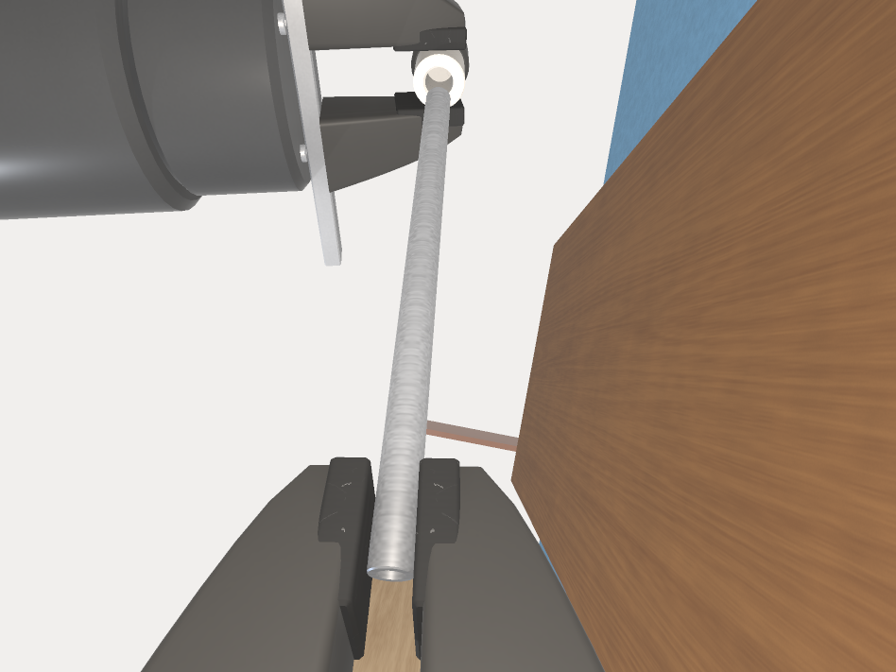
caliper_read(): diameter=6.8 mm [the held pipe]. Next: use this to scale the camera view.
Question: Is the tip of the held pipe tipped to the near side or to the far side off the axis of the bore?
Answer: Near side
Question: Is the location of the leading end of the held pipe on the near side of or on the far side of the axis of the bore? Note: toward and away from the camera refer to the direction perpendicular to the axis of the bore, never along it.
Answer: Far side
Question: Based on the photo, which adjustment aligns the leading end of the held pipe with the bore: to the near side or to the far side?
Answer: Near side
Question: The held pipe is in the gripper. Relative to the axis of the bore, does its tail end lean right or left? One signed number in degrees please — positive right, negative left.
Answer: -1
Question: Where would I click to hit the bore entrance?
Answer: (439, 82)
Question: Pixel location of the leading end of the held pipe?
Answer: (438, 98)
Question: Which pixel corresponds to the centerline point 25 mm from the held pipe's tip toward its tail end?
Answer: (433, 150)
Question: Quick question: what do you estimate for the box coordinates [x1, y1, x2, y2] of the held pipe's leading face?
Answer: [426, 87, 450, 110]
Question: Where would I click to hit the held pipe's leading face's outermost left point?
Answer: (426, 97)
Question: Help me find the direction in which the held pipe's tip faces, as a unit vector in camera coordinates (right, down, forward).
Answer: [0.05, -0.78, 0.62]
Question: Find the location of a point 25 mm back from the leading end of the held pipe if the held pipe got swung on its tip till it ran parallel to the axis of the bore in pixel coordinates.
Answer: (436, 132)
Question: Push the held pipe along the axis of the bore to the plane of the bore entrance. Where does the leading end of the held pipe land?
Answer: (438, 88)
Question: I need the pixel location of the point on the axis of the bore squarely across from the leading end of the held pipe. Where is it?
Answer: (438, 93)
